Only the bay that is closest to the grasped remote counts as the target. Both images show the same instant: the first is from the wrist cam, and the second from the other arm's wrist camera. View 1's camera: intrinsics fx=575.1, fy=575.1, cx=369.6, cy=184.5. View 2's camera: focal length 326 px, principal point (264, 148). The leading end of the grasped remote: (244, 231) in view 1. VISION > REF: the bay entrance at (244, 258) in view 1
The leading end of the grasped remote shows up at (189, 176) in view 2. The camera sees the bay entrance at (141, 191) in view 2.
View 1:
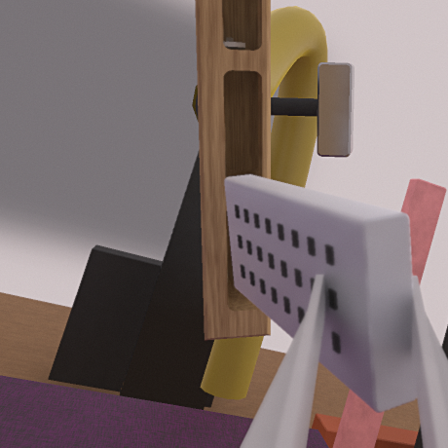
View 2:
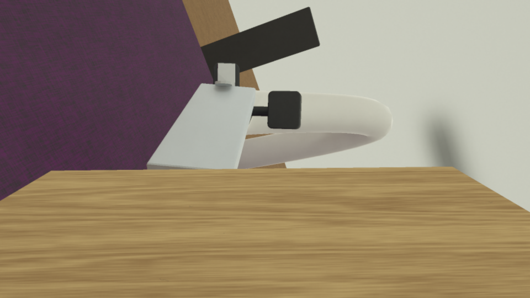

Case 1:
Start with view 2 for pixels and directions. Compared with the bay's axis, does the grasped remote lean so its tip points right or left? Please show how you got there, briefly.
Tip at (189, 176)
50 mm back along its center line: (209, 132)
If it were straight, that would be at (203, 150)
The difference has a component of 8.0 px right
At about 1.46 px/mm, that's 8.0 / 1.46 = 5.5 mm
Its back end leans asin(5.5 / 50) = 6° that way, so its tip points left
=> left
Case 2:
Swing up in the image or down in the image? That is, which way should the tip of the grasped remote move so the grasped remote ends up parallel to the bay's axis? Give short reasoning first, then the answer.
Tip at (189, 176)
50 mm back along its center line: (209, 132)
If it were straight, that would be at (203, 150)
The difference has a component of 18.7 px up in the image
At about 1.41 px/mm, that's 18.7 / 1.41 = 13.3 mm
Its back end leans asin(13.3 / 50) = 15° that way, so its tip points down in the image
=> up
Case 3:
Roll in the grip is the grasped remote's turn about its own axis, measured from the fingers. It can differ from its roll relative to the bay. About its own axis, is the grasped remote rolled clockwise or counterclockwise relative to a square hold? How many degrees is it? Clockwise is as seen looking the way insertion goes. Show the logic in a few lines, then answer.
Across its tip, its midline runs from (148, 172) to (231, 180)
Square in the fingers, that would run from (148, 175) to (231, 177)
So it's rolled about 5° counterclockwise
=> 5° counterclockwise
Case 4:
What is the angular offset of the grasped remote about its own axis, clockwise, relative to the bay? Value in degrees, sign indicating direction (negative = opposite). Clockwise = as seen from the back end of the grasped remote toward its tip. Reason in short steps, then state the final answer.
Across its tip, its midline runs from (148, 172) to (231, 180)
Matched to the bay, that would run from (148, 174) to (231, 178)
So it's rolled about 4° counterclockwise
=> -4
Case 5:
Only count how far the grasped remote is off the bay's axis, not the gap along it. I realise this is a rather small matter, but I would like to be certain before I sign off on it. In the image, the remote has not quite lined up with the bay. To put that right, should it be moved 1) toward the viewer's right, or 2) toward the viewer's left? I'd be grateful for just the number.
2
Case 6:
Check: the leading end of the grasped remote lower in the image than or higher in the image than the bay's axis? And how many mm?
0.6 mm lower
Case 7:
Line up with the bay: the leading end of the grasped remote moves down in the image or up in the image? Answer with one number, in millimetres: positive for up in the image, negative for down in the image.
0.6
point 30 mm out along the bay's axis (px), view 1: (246, 283)
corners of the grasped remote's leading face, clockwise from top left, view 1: (225, 178), (252, 175), (262, 282), (235, 287)
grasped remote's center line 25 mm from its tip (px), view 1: (263, 242)
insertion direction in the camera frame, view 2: [0.03, 0.29, -0.96]
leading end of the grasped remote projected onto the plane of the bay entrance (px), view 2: (181, 192)
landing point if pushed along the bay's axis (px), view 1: (243, 218)
